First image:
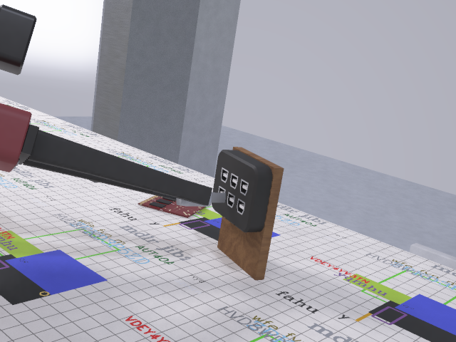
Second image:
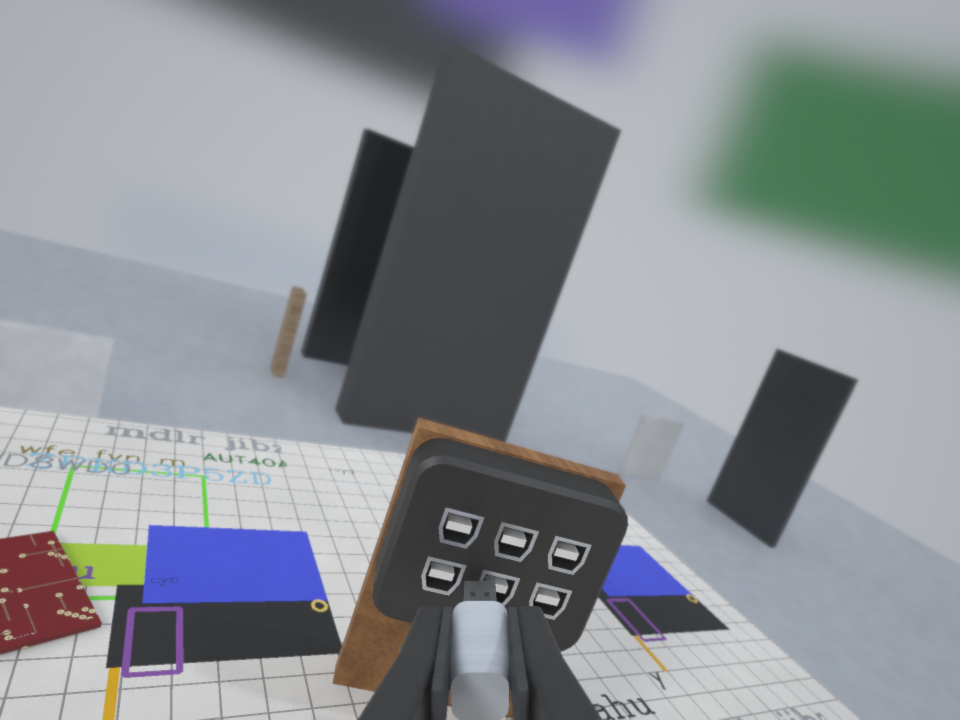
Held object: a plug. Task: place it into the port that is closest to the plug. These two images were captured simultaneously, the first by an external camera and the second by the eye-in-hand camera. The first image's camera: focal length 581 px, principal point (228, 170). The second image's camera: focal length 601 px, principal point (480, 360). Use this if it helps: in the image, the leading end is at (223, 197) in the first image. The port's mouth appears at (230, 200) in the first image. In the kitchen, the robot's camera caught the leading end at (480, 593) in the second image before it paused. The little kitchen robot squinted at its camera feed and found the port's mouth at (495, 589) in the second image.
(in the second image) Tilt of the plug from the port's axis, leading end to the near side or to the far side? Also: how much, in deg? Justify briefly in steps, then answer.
Leading end at (480, 593)
30 mm back along its center line: (479, 679)
If it were straight, that would be at (495, 682)
The difference has a component of 5.1 px to the near side
At about 3.89 px/mm, that's 5.1 / 3.89 = 1.3 mm
Its back end leans asin(1.3 / 30) = 2° that way, so its leading end points to the far side
Answer: 2° to the far side

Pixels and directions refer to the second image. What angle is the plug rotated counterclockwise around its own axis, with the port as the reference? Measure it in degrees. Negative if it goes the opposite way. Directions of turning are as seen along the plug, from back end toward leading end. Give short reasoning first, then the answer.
Across its leading end, its midline runs from (464, 593) to (495, 593)
Matched to the port, that would run from (465, 588) to (494, 597)
So it's rolled about 19° counterclockwise
Answer: 19

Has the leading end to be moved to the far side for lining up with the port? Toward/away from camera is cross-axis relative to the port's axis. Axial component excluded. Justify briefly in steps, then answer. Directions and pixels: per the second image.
The second image: leading end at (480, 593), port at (495, 589)
The first image: leading end at (223, 197), port at (230, 200)
Let g be the gap along the axis, d the offset away from the second image's camera, and s the offset to the right in the second image
s ≈ -4.3 mm
In the second image it looks 0.0 mm out along the axis: 0.6 g + 0.8 d + 0.02 s = 0.0
In the first image it looks 5.2 mm out along the axis: 0.87 g - 0.08 d - 0.48 s = 5.2
Solving: g = 3.4 mm, d = -2.4 mm
Answer: yes
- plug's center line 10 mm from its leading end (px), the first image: (211, 197)
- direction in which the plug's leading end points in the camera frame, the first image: [0.92, 0.04, 0.39]
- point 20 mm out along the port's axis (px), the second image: (507, 642)
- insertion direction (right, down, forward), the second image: [-0.11, -0.26, 0.96]
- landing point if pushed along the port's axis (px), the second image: (478, 585)
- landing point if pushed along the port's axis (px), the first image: (227, 197)

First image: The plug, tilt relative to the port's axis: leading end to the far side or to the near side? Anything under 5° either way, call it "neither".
near side
